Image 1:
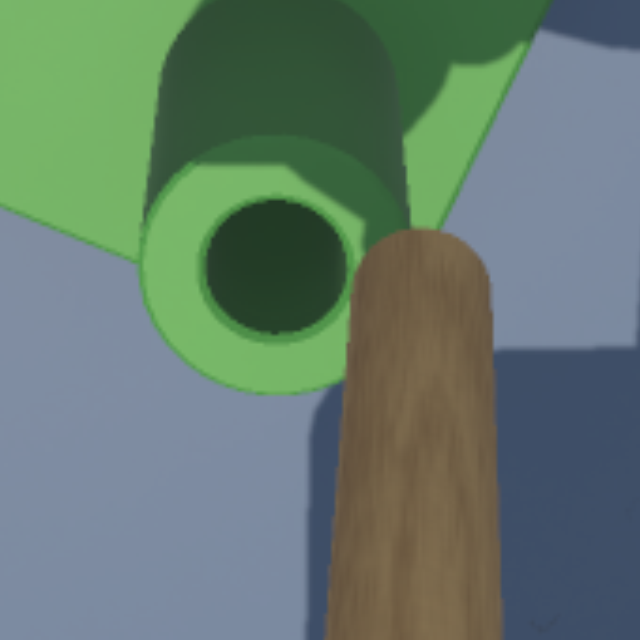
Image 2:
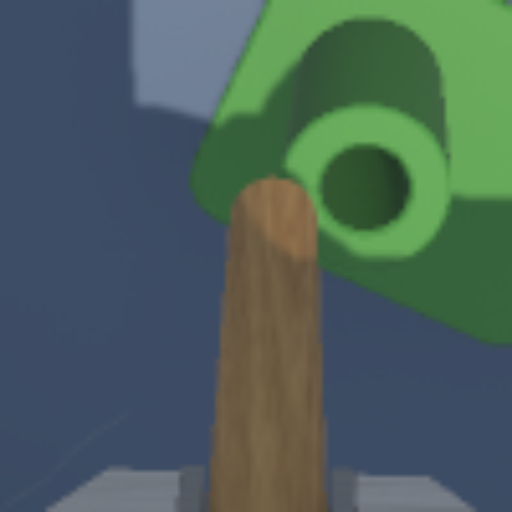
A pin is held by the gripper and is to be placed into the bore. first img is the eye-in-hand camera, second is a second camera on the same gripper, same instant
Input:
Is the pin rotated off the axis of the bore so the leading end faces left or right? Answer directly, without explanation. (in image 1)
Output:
right
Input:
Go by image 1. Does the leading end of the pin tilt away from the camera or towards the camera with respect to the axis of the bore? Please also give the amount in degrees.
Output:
0°
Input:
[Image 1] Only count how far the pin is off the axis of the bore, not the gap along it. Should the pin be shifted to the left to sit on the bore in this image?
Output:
Yes
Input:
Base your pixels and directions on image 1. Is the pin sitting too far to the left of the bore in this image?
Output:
No
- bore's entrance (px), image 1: (276, 270)
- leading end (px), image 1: (421, 294)
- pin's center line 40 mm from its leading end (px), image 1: (415, 589)
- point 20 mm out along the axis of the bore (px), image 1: (274, 397)
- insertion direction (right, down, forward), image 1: [-0.03, -0.51, 0.86]
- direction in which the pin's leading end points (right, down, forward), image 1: [0.01, -0.51, 0.86]
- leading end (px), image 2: (273, 219)
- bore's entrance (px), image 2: (365, 190)
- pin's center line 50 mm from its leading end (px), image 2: (268, 458)
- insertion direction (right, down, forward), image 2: [0.06, -0.50, 0.86]
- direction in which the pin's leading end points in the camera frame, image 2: [0.01, -0.51, 0.86]
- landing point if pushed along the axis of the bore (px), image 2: (276, 196)
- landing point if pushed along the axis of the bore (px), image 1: (417, 256)
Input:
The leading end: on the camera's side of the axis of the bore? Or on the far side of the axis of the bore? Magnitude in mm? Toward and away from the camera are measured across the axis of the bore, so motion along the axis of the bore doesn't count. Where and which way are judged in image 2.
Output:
far side, 1 mm
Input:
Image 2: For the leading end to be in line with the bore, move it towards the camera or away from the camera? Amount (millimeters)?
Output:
towards, 1 mm
